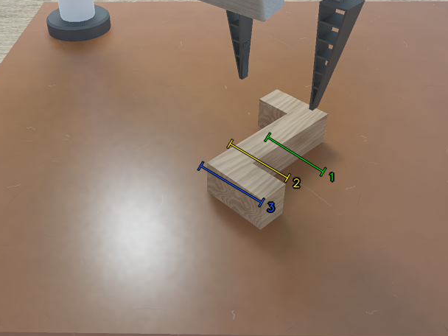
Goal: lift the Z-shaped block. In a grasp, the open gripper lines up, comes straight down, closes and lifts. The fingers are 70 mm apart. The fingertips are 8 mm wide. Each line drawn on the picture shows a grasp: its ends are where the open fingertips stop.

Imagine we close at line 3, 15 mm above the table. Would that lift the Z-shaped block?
No.
